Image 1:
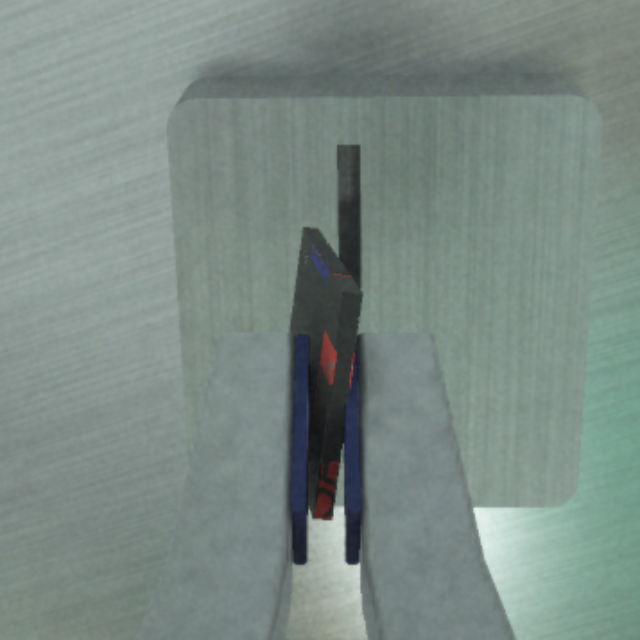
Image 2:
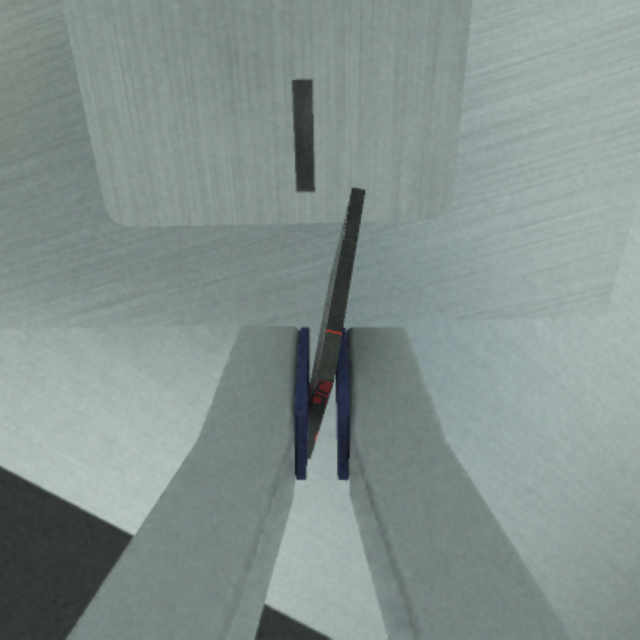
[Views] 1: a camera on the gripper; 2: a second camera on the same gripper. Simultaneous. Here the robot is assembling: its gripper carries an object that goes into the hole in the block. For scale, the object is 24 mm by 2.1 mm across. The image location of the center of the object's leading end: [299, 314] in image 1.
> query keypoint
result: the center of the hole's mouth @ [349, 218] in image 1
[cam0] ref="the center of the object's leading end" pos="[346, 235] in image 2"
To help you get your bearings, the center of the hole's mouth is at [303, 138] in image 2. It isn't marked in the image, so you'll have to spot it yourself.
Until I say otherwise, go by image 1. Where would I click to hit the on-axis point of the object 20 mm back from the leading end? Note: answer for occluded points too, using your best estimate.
[320, 366]

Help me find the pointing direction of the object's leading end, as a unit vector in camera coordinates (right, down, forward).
[-0.15, -0.08, 0.99]

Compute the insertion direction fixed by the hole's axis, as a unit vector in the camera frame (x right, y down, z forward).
[0.03, -0.27, 0.96]

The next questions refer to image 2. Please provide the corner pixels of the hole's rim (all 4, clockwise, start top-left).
[291, 79], [312, 79], [315, 192], [296, 192]

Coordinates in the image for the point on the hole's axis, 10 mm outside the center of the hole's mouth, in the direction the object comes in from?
[304, 169]

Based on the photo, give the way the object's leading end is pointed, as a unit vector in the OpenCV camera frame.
[0.17, -0.73, 0.67]

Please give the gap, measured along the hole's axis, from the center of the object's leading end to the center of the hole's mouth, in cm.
2.99

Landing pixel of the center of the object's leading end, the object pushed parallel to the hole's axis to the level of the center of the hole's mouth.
[339, 131]

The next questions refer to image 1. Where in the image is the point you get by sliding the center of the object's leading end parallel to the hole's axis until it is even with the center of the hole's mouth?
[308, 226]

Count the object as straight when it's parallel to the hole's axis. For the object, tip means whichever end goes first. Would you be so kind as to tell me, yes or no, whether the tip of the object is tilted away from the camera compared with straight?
Yes

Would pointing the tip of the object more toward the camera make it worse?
No

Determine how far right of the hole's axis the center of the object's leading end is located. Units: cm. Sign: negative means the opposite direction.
-0.67

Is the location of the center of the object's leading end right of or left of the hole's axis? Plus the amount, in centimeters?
0.67 cm left

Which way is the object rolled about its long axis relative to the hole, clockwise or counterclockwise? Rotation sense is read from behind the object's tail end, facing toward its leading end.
Clockwise

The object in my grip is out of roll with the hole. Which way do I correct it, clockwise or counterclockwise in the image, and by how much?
Counterclockwise, by 9°.

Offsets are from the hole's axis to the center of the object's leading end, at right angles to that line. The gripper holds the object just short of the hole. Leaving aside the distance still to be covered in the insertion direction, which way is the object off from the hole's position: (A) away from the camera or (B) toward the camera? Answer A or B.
A

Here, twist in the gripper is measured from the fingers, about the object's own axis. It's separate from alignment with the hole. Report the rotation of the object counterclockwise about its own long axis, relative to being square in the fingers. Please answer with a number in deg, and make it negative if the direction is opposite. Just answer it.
-7

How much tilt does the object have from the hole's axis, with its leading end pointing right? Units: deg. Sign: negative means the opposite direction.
-10

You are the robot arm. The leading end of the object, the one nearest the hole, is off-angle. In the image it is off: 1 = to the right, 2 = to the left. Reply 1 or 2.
2

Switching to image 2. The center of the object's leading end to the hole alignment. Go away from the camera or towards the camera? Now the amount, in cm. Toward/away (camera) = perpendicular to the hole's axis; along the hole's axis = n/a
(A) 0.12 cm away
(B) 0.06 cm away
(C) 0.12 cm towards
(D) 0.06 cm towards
A

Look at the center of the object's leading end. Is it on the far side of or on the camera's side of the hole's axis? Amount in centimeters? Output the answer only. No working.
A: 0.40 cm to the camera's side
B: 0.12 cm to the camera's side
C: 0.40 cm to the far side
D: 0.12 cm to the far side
B

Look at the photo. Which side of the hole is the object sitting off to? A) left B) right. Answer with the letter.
B
